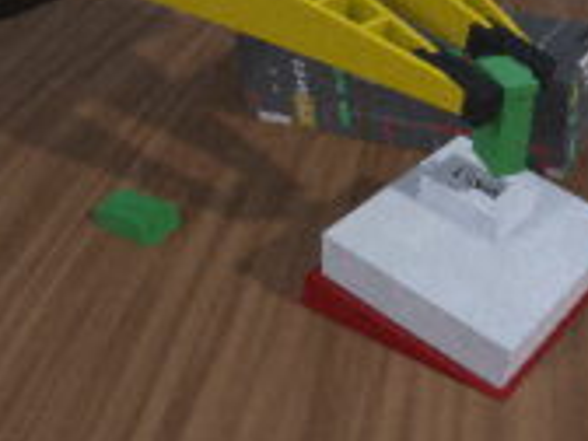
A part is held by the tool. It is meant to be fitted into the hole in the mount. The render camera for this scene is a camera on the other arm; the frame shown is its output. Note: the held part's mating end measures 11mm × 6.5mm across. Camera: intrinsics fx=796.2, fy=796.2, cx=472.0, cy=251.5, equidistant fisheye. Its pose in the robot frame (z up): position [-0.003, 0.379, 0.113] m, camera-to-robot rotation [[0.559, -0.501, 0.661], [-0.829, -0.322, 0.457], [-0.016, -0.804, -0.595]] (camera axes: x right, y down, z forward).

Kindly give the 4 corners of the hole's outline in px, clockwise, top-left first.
(450, 174), (468, 160), (512, 184), (494, 199)
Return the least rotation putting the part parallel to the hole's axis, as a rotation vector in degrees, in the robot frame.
[5, 0, 0]
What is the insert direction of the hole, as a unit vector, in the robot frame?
[0.00, 0.21, -0.98]
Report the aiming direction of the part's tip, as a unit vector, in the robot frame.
[0.00, 0.11, -0.99]
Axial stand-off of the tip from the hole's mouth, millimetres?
7 mm
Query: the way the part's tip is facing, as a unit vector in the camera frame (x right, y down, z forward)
[-0.08, 0.76, 0.65]
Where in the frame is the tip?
(497, 162)
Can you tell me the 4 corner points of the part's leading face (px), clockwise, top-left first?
(471, 151), (499, 145), (523, 174), (494, 180)
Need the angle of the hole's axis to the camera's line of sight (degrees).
53
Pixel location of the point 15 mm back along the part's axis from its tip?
(504, 98)
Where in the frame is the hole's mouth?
(481, 179)
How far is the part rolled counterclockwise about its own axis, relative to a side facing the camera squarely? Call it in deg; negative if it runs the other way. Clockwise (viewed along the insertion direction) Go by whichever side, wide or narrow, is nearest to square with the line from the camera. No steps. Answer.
30
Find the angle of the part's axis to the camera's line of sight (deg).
56
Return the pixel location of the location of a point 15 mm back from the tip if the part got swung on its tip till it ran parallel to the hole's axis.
(510, 101)
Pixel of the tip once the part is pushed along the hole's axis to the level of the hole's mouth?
(491, 189)
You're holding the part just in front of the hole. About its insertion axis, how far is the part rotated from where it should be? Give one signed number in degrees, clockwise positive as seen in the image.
+31°
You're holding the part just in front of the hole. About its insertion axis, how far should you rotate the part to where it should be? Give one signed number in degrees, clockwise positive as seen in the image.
-31°
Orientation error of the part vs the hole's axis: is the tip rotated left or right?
Right
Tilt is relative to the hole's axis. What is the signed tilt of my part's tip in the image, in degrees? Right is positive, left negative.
5°
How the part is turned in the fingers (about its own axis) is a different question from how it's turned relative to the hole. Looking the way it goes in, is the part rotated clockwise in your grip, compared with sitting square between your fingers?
Yes
